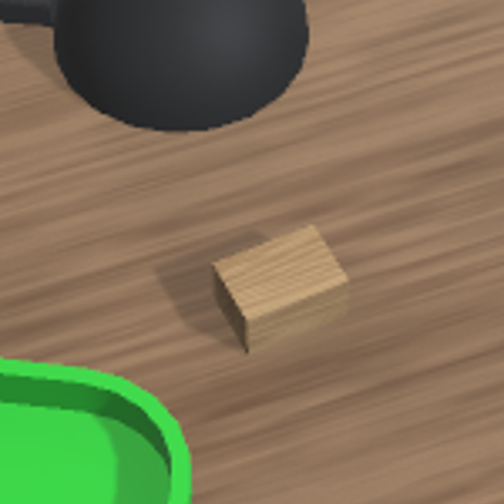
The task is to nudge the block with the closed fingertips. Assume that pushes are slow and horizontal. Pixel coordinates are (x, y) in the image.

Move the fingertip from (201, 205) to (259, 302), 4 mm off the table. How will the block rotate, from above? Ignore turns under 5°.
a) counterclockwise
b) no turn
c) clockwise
a
